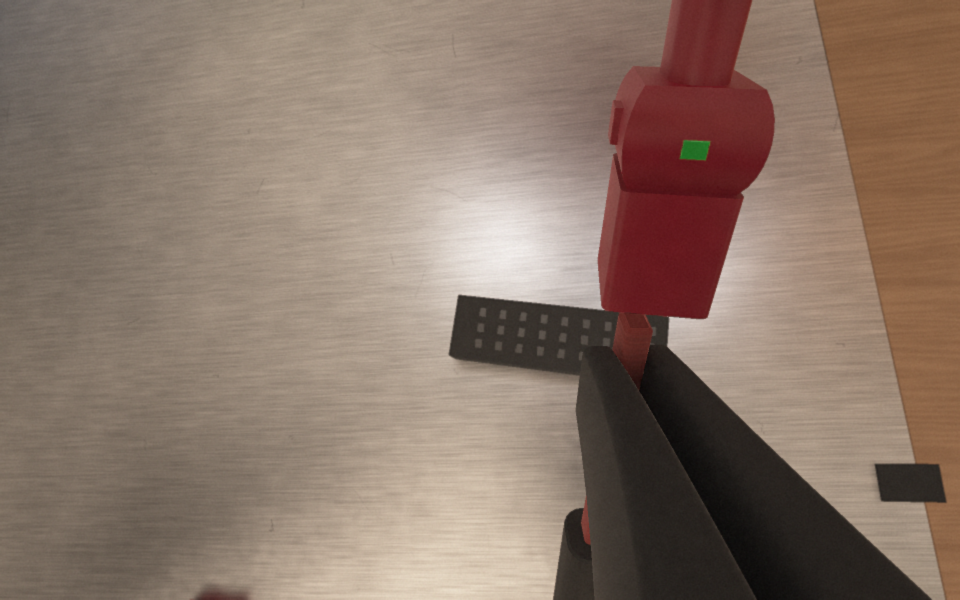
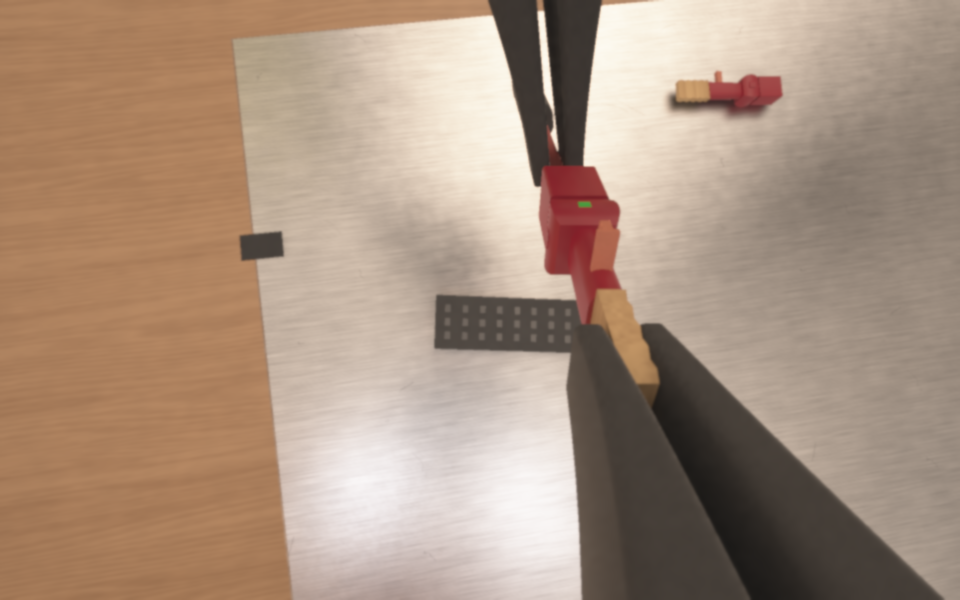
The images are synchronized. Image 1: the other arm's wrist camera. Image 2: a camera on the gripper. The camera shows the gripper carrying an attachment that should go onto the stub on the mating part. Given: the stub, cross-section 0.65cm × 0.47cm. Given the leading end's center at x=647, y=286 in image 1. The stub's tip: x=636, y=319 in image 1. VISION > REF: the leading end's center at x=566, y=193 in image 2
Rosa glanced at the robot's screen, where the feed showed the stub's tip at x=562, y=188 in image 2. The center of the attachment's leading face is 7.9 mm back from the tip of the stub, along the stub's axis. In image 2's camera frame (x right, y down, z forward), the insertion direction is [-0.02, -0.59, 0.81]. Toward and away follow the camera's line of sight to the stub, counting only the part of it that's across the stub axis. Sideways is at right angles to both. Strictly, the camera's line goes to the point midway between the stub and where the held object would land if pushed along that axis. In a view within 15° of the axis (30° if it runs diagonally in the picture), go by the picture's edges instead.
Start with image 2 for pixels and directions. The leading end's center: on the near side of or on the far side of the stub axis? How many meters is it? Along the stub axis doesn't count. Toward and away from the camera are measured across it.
0.002 m to the near side
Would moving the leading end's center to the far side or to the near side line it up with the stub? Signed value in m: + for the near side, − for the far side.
-0.002
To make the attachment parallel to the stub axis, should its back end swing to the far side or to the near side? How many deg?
2° to the near side
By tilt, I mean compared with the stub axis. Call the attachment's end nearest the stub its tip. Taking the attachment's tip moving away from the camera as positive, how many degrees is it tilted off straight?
-2°
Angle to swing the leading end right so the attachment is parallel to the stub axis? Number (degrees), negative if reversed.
-1
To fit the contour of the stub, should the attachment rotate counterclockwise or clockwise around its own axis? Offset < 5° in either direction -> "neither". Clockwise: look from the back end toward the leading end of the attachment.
Counterclockwise
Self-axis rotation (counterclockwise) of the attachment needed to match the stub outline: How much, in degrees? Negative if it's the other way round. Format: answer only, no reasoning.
+10
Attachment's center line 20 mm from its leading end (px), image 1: x=674, y=161
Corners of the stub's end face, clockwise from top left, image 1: x=623, y=311, x=641, y=310, x=649, y=327, x=630, y=328
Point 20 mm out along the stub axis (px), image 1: x=658, y=210
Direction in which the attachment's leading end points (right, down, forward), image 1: [-0.01, 0.84, 0.54]
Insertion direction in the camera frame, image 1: [0.01, 0.82, 0.57]
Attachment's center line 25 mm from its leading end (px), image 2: x=580, y=238
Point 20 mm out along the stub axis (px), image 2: x=573, y=218
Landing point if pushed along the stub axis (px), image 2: x=562, y=181
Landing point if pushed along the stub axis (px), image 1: x=639, y=326
